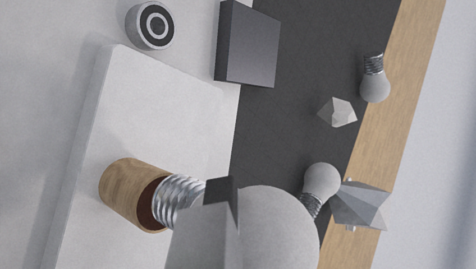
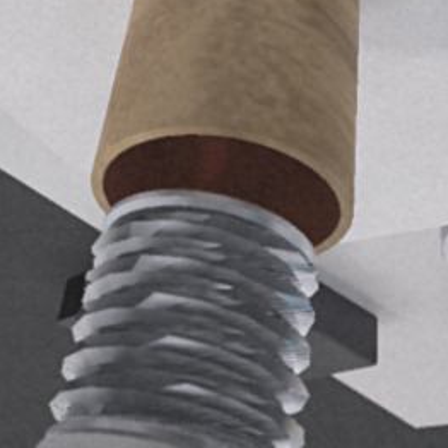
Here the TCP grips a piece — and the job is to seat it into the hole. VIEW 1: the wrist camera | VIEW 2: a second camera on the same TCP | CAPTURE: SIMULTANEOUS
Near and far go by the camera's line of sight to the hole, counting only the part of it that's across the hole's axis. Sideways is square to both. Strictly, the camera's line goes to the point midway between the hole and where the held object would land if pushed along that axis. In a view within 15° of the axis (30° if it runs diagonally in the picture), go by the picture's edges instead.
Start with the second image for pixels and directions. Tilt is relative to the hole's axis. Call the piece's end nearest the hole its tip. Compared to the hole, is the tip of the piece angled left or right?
Right.
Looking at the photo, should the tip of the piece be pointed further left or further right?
It should be pointed further left.
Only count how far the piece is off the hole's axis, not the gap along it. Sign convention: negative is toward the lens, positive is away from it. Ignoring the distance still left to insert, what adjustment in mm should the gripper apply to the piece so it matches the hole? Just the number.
-4.6
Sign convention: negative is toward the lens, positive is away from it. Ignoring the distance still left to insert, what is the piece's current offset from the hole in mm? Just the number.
4.6
